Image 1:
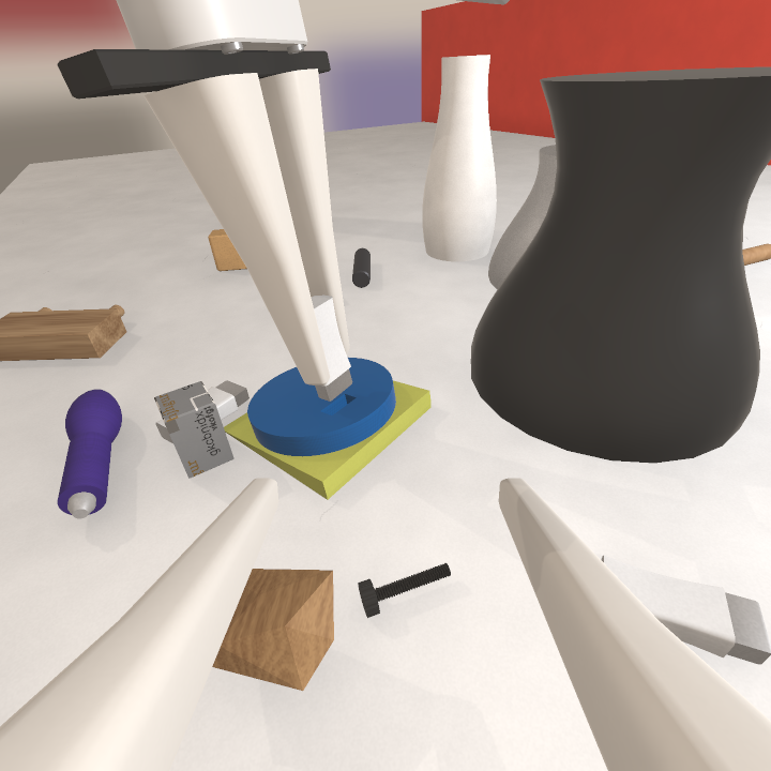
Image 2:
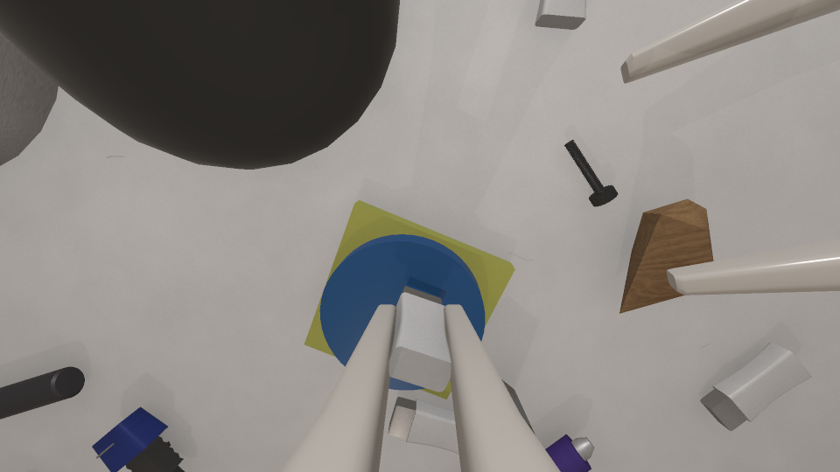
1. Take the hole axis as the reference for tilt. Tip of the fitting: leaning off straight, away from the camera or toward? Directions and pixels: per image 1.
Away
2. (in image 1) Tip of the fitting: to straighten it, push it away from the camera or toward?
Toward
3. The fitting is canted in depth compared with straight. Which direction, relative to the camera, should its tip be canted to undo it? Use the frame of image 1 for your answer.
Toward the camera
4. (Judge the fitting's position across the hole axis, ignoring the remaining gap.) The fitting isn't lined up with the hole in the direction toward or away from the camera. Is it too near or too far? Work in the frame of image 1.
Too far
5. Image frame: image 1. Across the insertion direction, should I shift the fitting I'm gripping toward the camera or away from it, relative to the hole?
I should shift it toward the camera.
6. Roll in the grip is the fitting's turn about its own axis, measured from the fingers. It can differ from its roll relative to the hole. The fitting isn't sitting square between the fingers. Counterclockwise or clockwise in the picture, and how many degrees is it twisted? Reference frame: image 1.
Clockwise, 21°
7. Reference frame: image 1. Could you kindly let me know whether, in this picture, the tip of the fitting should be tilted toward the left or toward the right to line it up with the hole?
The tip should be tilted toward the left.
